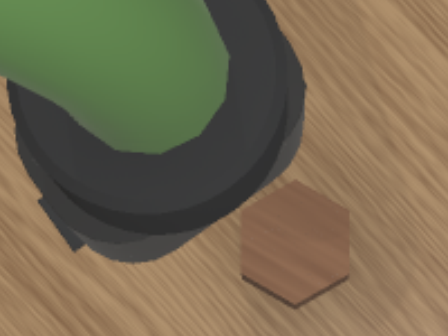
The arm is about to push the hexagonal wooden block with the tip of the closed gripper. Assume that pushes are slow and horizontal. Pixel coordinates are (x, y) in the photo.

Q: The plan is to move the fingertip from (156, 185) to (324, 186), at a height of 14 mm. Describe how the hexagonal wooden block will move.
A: It slides, and turns clockwise by about 25° (seen from above).
